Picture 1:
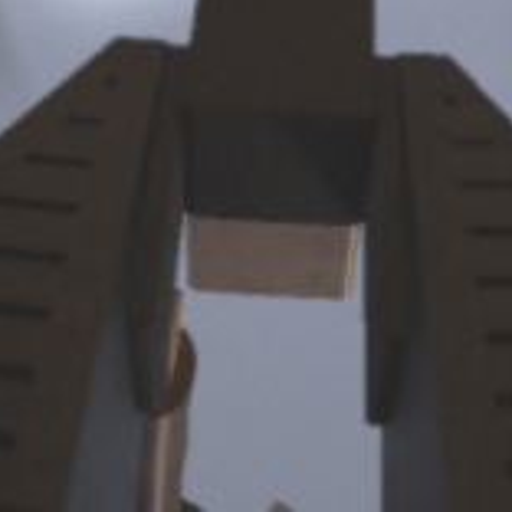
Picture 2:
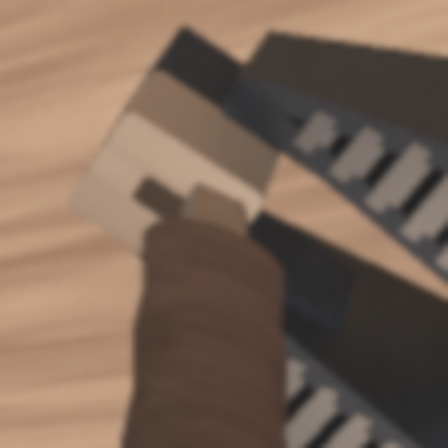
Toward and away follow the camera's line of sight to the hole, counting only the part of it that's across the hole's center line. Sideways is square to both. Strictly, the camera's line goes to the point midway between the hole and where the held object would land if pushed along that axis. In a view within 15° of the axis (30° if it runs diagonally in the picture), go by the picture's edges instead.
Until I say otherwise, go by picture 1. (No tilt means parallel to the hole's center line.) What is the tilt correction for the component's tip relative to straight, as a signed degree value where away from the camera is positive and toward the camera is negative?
-10°
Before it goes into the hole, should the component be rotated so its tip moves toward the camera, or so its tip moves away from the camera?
It should be rotated so its tip moves toward the camera.
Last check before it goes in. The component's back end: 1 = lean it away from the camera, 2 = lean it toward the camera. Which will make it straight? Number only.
1
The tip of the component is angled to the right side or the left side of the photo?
It is angled to the right side.
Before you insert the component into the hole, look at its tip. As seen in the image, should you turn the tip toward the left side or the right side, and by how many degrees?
The left side, 5 degrees
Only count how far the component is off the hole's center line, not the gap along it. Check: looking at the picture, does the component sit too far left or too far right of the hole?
Too far left
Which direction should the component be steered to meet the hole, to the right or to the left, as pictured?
It should be steered to the right.
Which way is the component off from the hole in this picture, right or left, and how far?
Left, 10 mm
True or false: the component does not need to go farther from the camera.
False
